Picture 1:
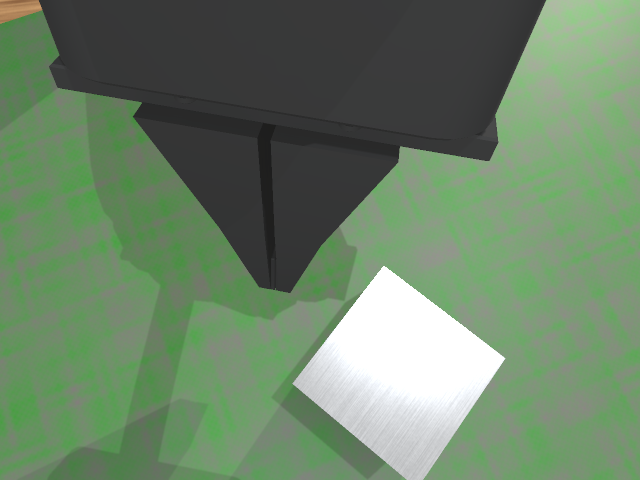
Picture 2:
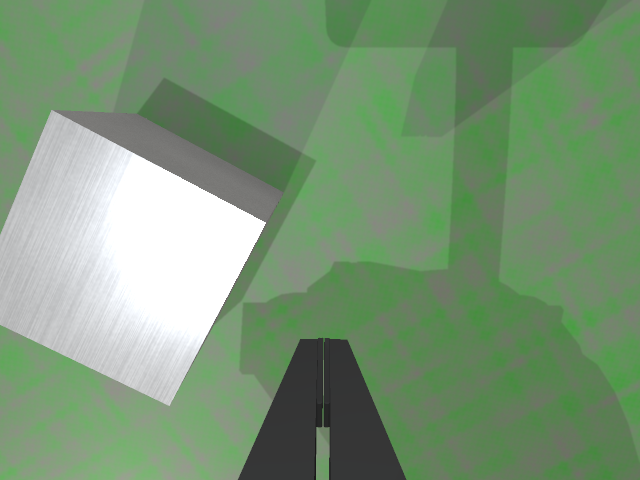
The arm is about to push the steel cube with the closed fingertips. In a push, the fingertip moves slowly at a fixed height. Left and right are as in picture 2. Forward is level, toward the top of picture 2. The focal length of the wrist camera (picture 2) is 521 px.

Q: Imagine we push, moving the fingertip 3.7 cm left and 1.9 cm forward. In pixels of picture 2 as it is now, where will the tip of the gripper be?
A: (164, 272)

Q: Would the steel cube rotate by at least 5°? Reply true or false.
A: false
